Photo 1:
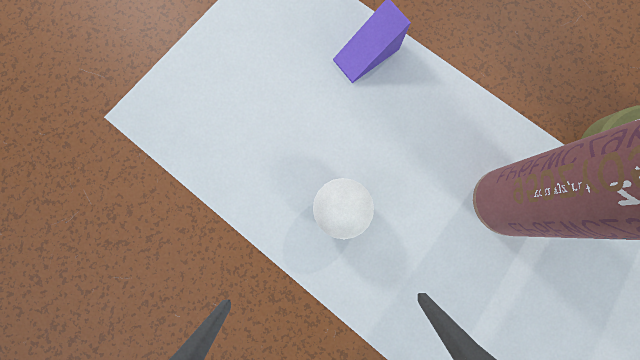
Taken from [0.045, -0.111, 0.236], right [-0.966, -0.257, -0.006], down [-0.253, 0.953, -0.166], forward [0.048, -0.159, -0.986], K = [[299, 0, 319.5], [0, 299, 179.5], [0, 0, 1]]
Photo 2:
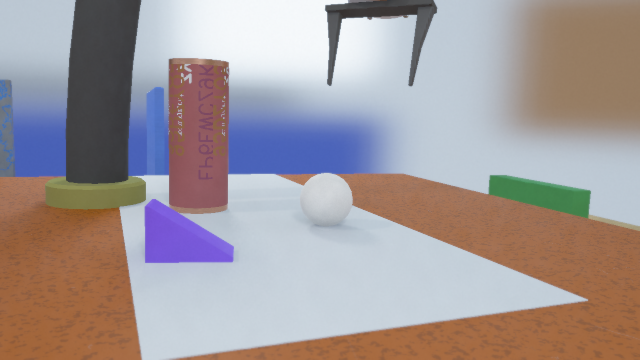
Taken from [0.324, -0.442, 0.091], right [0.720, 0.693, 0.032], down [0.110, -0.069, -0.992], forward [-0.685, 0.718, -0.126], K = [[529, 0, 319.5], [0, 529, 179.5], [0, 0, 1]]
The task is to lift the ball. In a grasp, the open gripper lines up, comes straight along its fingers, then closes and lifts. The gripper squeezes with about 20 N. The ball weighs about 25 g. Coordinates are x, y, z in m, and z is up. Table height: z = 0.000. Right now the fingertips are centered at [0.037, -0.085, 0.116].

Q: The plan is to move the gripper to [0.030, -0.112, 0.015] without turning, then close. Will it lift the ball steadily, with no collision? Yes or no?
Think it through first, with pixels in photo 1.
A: Open fingertips: [292, 235] and [390, 232]
Their height above the table: 0.015 m
Way in: clear.
The fingers overlap it by 0.014 m from their tips.
They only catch its edge, so the first finger pushes it aside.
Answer: No

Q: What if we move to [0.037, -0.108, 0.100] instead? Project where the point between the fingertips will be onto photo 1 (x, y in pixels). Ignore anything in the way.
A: [336, 240]

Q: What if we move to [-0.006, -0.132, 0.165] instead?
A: [553, 198]

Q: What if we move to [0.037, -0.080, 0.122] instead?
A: [320, 318]

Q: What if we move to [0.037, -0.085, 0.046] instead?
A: [323, 274]

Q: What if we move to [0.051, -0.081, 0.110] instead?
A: [287, 298]

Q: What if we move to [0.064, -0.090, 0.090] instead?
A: [271, 263]

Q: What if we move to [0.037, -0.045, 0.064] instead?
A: [303, 355]
